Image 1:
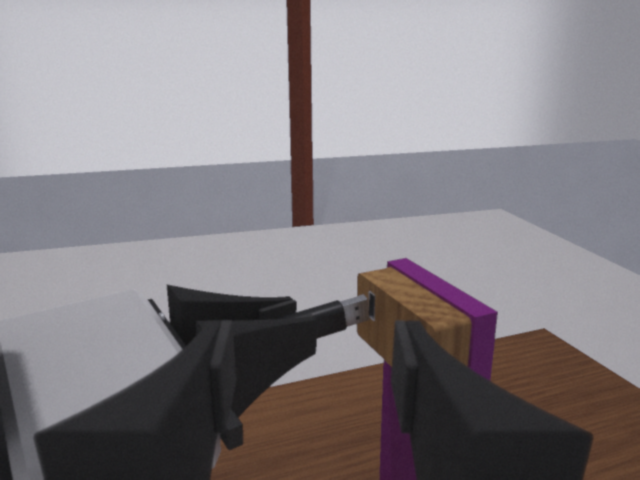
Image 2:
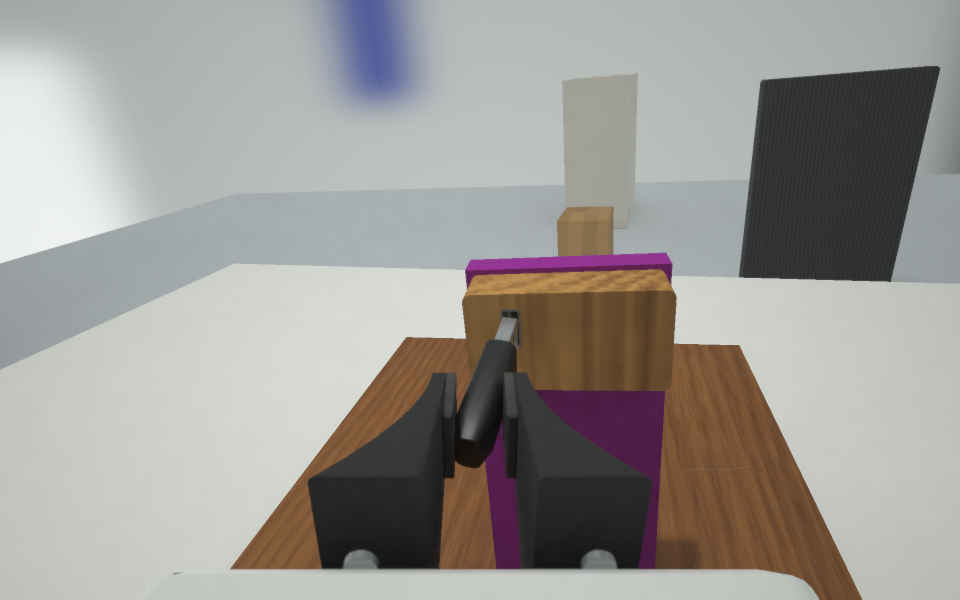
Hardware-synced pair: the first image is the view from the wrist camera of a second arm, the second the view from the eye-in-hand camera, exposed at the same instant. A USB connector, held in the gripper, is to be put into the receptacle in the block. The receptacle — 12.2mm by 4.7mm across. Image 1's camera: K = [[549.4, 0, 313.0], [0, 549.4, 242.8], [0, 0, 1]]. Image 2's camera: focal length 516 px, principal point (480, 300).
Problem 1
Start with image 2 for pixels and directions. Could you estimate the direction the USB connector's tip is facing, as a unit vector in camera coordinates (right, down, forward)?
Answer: [0.26, -0.54, 0.80]
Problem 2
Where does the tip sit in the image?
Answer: (510, 333)
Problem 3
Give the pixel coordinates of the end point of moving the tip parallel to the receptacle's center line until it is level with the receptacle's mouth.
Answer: (511, 329)
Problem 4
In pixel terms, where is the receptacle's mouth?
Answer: (511, 329)
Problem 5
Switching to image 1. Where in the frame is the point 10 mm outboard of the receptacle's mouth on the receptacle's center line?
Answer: (352, 310)
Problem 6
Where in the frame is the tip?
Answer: (366, 307)
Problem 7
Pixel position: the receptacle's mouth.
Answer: (371, 305)
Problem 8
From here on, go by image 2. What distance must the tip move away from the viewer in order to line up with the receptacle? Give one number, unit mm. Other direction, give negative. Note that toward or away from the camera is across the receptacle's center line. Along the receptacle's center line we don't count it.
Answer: -0.1
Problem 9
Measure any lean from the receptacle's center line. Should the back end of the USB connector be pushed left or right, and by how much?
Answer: Right, 5°
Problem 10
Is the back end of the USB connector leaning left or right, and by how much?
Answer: Left, 5°
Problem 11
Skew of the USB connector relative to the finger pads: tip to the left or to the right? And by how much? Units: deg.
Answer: Right, 15°
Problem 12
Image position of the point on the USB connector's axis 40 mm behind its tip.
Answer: (475, 431)
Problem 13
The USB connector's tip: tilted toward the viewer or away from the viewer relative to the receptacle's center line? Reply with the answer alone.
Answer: Toward
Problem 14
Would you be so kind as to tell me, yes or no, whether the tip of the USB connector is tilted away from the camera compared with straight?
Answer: No
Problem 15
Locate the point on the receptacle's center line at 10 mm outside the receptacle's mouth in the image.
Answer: (507, 344)
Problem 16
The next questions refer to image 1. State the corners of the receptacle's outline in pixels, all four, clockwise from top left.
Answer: (369, 291), (374, 295), (373, 319), (368, 315)
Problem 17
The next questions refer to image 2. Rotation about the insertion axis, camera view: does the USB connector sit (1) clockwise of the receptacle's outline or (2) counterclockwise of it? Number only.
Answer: 1
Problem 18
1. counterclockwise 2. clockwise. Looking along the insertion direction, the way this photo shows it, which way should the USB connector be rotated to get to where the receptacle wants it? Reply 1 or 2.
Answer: 1
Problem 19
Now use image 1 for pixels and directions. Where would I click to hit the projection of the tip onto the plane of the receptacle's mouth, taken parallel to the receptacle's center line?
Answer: (371, 306)
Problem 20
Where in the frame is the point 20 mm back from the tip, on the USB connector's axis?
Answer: (326, 319)
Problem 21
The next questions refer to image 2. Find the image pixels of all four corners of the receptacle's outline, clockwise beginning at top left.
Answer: (501, 311), (517, 311), (519, 347), (504, 347)
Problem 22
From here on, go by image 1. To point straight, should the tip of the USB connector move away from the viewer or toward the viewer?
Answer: away
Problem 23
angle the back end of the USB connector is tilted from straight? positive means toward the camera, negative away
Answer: -11°
